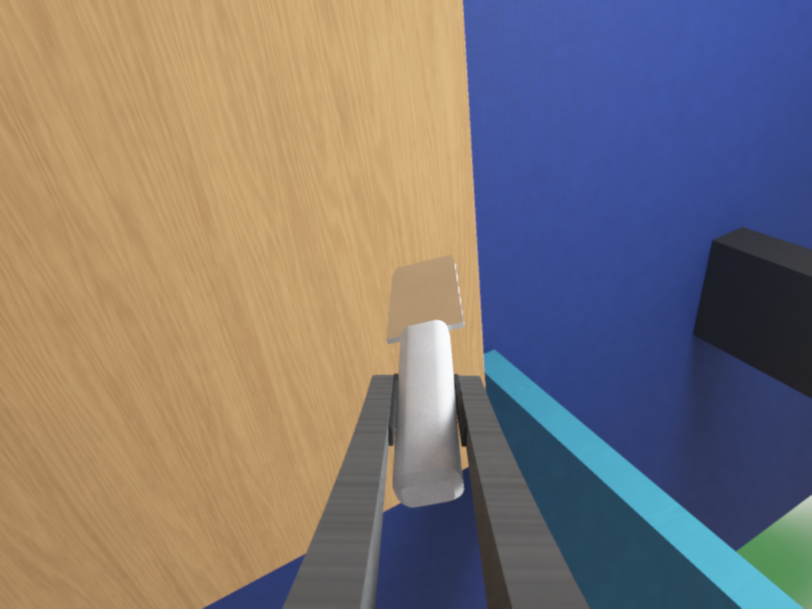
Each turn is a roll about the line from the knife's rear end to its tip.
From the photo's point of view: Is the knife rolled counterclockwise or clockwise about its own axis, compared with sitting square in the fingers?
counterclockwise
